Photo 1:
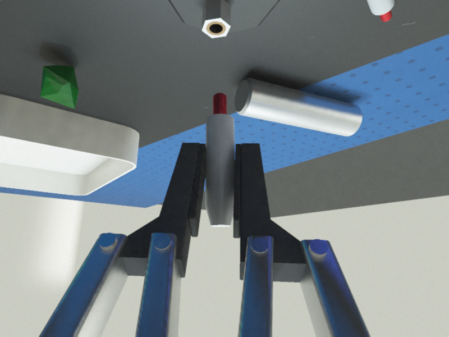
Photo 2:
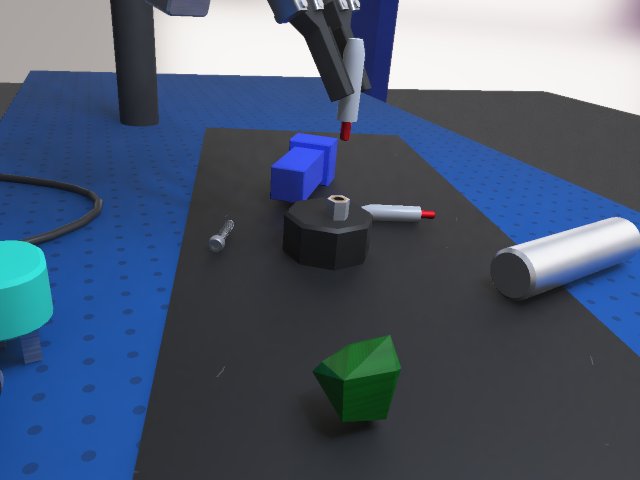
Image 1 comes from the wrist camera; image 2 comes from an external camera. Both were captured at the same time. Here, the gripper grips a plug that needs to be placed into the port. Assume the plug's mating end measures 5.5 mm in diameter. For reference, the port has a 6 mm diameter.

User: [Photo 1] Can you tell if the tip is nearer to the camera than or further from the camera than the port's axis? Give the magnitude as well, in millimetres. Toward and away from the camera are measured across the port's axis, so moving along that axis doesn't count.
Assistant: 1 mm nearer
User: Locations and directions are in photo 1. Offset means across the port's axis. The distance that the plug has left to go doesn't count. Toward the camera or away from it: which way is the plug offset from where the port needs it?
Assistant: Toward
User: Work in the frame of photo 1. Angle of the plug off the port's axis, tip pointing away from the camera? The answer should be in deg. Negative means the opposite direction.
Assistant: 0
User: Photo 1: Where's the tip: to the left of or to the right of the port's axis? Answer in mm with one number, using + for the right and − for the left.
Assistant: 2
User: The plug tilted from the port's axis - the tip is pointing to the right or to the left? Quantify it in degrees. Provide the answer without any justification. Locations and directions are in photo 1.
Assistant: 1° left
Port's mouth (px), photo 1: [216, 28]
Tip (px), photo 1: [219, 95]
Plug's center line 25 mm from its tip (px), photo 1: [220, 153]
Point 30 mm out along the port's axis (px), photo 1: [214, 88]
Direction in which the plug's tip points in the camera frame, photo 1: [-0.01, -0.96, 0.28]
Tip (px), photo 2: [344, 140]
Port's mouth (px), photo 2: [338, 198]
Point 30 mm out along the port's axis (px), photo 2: [343, 147]
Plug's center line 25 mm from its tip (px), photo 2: [349, 93]
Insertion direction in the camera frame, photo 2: [-0.08, 0.91, 0.42]
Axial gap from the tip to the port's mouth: 33 mm
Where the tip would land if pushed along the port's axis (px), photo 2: [338, 197]
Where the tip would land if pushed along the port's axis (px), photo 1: [220, 26]
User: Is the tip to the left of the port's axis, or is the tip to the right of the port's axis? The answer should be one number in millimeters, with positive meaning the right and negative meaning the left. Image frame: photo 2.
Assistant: 0
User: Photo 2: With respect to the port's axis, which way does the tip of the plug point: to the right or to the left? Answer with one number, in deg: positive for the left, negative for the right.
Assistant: 1
